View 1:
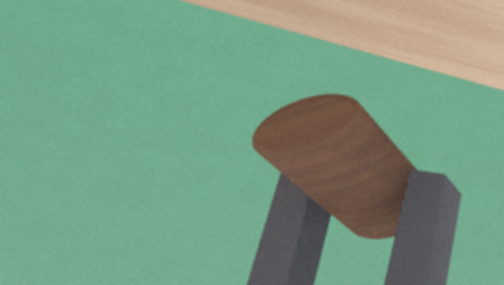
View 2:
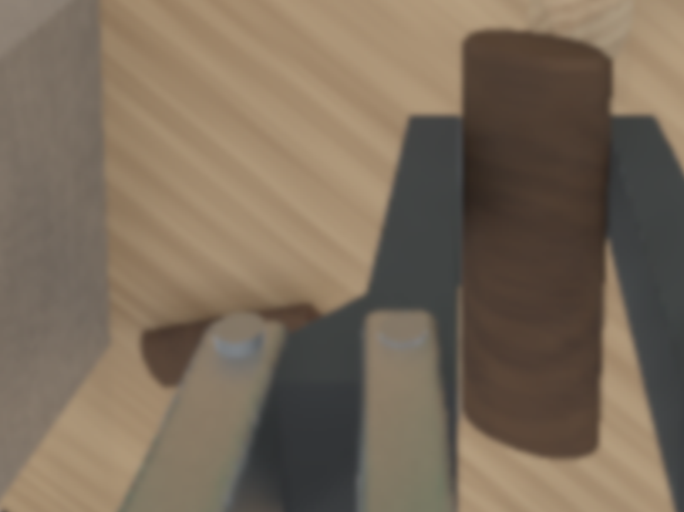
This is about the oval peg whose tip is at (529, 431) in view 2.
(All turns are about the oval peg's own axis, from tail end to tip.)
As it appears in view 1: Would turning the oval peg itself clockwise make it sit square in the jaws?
yes
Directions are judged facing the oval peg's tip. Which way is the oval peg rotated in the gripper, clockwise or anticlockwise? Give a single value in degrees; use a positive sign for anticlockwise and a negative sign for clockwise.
26.3
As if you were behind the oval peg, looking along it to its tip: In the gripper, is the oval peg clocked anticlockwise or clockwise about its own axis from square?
clockwise
